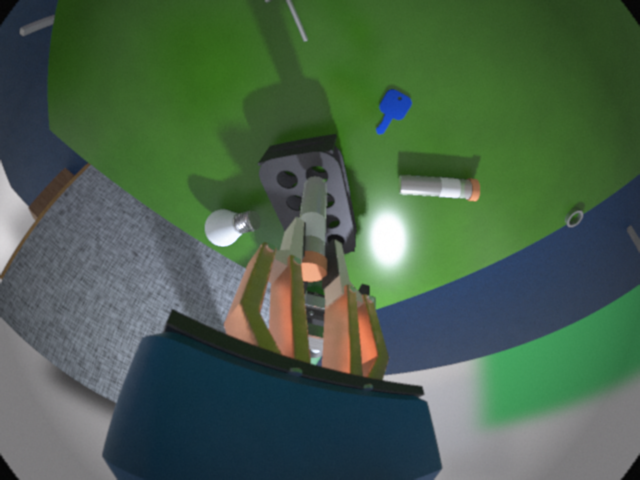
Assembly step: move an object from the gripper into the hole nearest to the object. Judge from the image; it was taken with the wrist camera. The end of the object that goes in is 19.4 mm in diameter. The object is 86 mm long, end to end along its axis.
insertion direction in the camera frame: [0.15, -0.75, 0.65]
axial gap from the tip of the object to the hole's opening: 10.1 mm
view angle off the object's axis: 39.5°
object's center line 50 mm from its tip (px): [311, 229]
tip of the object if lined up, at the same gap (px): [314, 182]
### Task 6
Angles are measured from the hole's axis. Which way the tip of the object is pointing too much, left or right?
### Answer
It points too much to the left.
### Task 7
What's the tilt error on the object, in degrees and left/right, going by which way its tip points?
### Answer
6.6° left
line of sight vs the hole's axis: 34.7°
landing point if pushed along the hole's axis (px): [317, 178]
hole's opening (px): [316, 175]
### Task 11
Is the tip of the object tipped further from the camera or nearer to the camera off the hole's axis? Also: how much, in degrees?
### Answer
nearer, 2.1°
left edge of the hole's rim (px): [305, 172]
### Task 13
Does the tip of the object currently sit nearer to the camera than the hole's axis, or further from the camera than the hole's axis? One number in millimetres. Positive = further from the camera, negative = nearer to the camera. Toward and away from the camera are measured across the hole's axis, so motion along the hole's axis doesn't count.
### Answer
2.5
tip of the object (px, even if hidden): [315, 184]
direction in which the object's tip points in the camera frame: [0.04, -0.79, 0.61]
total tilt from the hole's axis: 6.9°
